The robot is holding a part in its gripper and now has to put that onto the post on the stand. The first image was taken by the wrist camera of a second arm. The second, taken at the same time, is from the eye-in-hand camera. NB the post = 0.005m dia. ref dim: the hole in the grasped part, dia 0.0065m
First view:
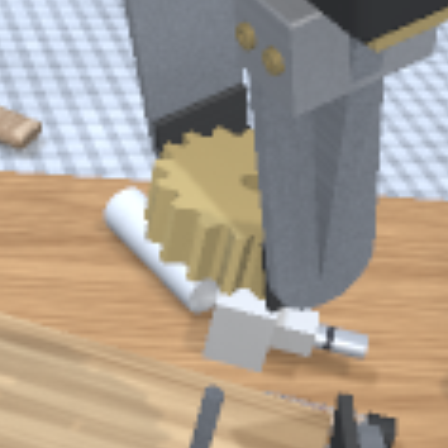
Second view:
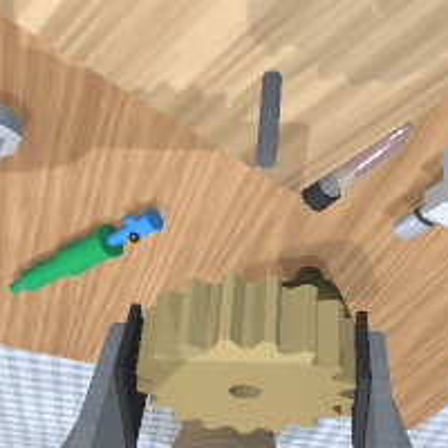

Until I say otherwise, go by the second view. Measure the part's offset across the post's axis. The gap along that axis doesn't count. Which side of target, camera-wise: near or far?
Near.
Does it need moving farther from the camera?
Yes.
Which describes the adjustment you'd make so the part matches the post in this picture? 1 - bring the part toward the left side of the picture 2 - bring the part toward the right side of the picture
2
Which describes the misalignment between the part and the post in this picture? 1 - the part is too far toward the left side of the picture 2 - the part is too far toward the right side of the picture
1
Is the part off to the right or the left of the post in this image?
The left
